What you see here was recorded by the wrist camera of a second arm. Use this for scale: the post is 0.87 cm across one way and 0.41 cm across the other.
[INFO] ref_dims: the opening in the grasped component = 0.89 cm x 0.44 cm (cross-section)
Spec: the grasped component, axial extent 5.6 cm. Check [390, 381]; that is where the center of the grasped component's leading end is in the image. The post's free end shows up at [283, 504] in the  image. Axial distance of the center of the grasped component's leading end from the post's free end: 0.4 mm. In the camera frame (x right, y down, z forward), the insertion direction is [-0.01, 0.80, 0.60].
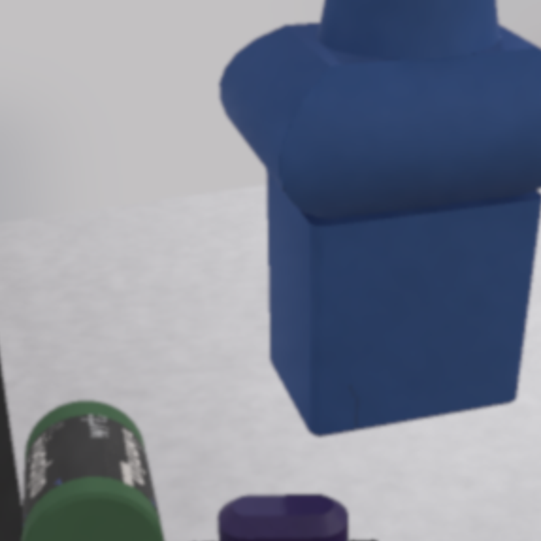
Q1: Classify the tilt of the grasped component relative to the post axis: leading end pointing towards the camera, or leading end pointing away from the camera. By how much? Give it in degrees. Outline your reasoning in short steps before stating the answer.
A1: Leading end at [390, 381]
20 mm back along its center line: [404, 118]
If it were straight, that would be at [405, 122]
The difference has a component of 4.9 px away from the camera
At about 5.84 px/mm, that's 4.9 / 5.84 = 0.8 mm
Its tail end leans asin(0.8 / 20) = 2° that way, so its leading end points towards the camera
Final answer: Towards, 2 deg
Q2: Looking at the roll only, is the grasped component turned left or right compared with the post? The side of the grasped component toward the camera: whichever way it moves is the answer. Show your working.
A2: Across its leading end, its midline runs from [288, 398] to [487, 365]
Matched to the post, that would run from [284, 382] to [495, 380]
So it's rolled about 16° right
Final answer: Right
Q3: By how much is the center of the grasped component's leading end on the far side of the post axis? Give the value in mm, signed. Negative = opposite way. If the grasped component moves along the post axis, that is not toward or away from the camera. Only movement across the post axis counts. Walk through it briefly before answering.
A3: Leading end at [390, 381], post at [283, 504]
Gap along the axis ≈ 0.4 mm
Pushed straight on, it lands at [389, 386]
Its miss has a component of 120.7 px away from the camera
Scale that way ≈ 8.69 px/mm
Offset = 120.7 / 8.69 = 13.9 mm
Final answer: 13.9
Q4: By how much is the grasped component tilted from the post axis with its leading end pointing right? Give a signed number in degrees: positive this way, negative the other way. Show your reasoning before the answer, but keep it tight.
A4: Leading end at [390, 381]
20 mm back along its center line: [404, 118]
If it were straight, that would be at [405, 122]
The difference has a component of 1.0 px left
At about 15.61 px/mm, that's 1.0 / 15.61 = 0.1 mm
Its tail end leans asin(0.1 / 20) = 0° that way
Final answer: 0
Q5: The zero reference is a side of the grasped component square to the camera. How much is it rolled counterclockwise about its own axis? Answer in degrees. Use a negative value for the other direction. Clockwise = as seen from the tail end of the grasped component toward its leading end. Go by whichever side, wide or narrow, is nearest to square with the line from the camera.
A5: 22
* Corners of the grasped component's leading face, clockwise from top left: [267, 360], [457, 330], [520, 404], [311, 441]
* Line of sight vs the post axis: 49 deg
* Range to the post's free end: 7.1 cm
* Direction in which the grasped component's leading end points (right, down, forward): [-0.01, 0.82, 0.57]
